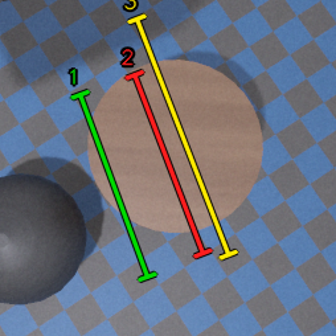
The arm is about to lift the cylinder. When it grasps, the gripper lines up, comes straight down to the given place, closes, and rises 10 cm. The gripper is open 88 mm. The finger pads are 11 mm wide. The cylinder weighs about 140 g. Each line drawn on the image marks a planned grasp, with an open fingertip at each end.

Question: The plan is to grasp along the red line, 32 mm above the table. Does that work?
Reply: Yes
